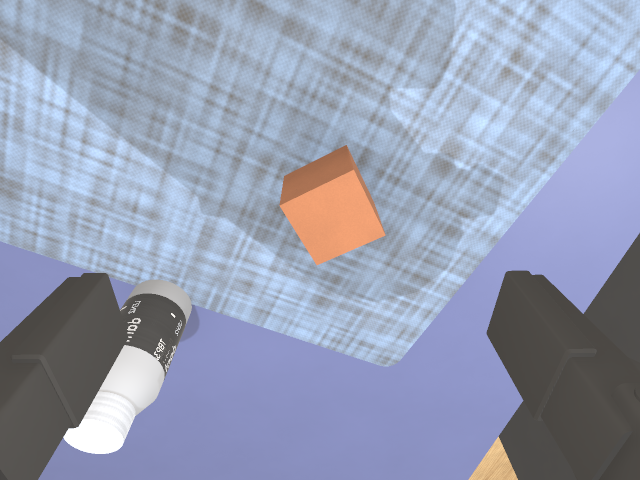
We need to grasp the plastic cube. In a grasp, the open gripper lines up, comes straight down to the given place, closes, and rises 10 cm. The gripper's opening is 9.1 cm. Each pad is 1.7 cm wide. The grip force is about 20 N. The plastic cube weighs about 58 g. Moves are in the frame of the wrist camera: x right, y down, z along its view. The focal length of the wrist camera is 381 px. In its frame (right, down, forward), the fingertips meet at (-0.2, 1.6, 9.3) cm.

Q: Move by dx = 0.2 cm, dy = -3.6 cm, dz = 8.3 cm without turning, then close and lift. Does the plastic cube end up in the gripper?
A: No

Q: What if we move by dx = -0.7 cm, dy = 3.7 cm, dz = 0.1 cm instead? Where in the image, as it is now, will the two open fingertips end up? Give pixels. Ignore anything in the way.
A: (90, 458) and (463, 451)

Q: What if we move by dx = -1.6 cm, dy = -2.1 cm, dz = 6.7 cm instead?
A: (167, 227) and (384, 227)
